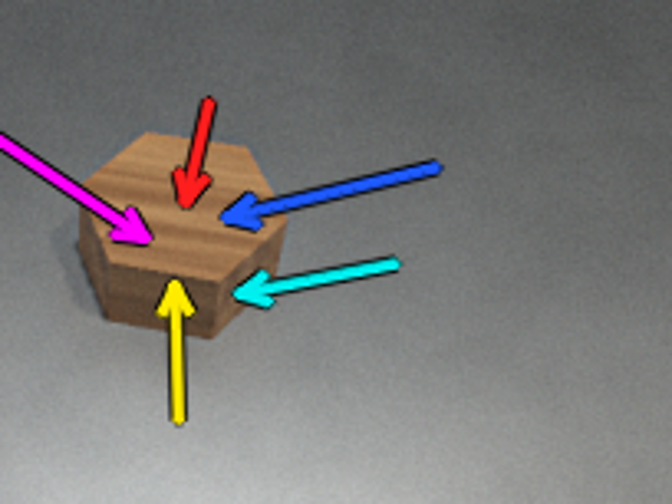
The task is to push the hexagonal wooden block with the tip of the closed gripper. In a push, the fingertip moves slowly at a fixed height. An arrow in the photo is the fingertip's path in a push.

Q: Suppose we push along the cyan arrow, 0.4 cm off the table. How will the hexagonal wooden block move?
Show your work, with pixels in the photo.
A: The push goes from (394, 264) to (240, 294).
In the photo, it goes mostly left.
The center of mass is at (178, 234). Projected to the push's height, it's at (176, 252).
The push's line passes below the center of mass.
Pushing left, below the center of mass, turns it clockwise.
Answer: It slides, and turns clockwise by about 15° (seen from above).
